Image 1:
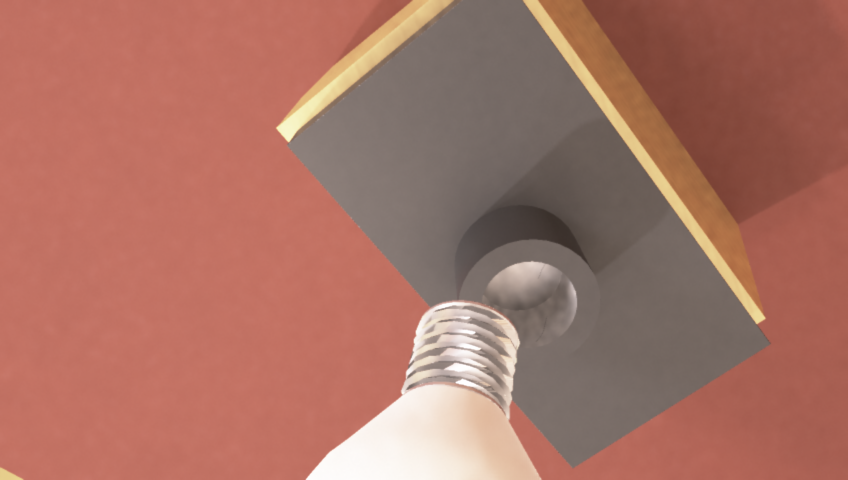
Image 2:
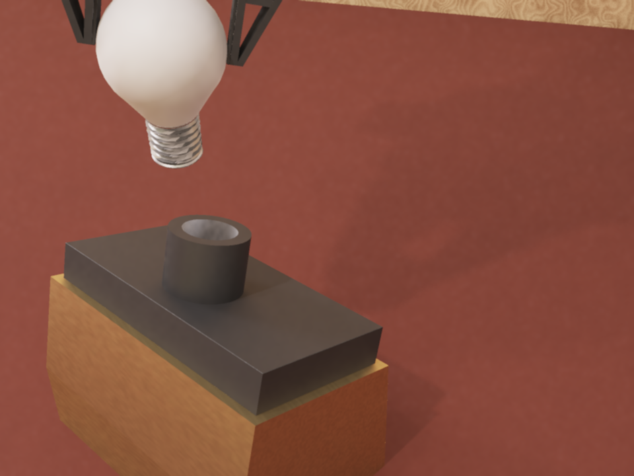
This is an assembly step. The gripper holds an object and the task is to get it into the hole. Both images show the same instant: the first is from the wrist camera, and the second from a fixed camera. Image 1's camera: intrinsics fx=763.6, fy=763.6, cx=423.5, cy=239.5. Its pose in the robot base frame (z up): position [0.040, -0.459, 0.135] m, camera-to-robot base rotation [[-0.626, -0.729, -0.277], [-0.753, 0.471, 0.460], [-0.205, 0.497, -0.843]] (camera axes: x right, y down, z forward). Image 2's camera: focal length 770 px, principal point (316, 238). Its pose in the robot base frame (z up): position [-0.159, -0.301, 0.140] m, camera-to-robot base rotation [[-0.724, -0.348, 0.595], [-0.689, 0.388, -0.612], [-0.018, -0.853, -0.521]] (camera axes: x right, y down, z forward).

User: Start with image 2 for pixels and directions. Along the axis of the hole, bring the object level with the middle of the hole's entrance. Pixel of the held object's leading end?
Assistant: (170, 218)
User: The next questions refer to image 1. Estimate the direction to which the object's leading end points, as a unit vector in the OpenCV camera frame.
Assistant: [0.19, -0.69, 0.70]
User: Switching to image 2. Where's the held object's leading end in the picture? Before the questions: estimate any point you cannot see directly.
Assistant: (177, 153)
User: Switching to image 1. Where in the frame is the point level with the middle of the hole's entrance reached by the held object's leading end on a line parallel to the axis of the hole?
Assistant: (462, 276)
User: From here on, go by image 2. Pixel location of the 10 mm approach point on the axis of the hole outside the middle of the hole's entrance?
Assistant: (214, 194)
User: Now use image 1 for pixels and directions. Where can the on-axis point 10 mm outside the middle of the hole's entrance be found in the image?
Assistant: (537, 335)
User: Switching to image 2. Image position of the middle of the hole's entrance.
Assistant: (210, 229)
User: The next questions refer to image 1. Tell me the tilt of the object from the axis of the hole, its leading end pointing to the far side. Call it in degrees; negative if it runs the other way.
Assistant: -21
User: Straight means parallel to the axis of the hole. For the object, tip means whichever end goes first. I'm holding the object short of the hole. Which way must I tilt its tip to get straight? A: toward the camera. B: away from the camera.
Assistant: B
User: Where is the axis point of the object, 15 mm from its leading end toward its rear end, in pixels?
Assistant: (450, 426)
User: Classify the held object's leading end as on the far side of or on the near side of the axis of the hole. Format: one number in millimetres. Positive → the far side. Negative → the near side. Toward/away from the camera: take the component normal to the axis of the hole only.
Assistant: -7.4
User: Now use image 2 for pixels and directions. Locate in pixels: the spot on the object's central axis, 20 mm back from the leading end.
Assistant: (168, 90)
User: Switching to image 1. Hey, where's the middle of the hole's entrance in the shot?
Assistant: (529, 305)
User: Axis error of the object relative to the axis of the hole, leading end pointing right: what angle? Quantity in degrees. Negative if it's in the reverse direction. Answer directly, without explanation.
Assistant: +16
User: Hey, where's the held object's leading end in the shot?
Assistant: (468, 331)
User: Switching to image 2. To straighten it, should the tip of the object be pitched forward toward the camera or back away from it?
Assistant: The tip should be pitched forward toward the camera.
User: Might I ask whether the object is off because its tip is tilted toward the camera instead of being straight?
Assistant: No
